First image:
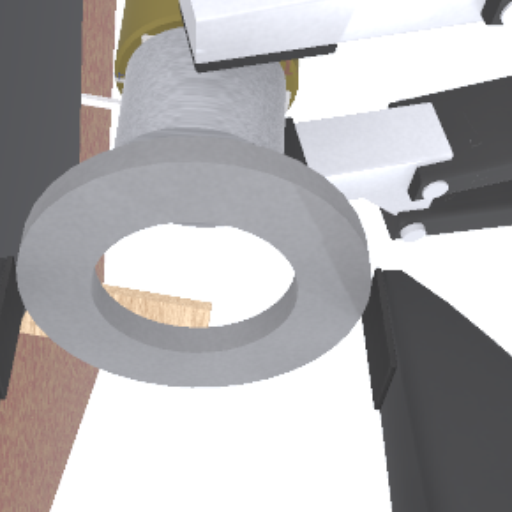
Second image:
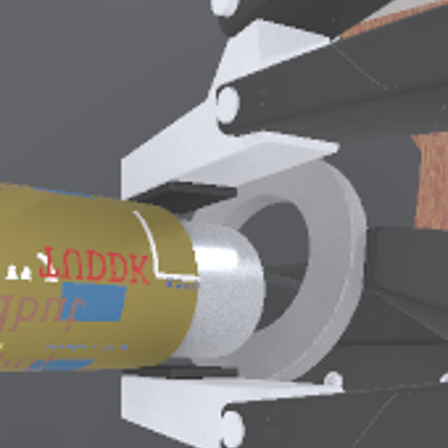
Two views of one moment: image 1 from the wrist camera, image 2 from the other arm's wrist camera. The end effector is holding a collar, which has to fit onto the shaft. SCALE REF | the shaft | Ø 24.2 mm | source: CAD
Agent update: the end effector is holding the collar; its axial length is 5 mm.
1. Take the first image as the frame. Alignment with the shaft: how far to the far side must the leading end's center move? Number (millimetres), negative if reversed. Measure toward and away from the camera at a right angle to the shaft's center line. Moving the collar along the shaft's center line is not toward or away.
-6.0
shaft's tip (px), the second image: [214, 291]
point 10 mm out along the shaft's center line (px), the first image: [190, 243]
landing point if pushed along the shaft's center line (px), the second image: [216, 258]
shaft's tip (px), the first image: [196, 181]

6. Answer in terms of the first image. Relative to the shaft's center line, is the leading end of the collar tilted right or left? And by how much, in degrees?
3° left

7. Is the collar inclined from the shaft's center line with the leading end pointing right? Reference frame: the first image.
no
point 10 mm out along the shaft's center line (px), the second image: [249, 293]

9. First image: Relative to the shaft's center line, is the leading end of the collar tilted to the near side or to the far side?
far side

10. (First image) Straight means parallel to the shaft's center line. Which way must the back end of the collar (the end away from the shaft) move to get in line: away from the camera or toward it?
Away from the camera
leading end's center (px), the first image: [195, 267]
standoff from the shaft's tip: 10.4 mm
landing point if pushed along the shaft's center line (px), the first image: [200, 205]
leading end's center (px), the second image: [253, 262]

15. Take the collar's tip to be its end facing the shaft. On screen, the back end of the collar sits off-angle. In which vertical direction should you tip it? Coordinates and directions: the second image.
Up

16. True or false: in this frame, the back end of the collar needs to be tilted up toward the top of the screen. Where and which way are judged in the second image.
True
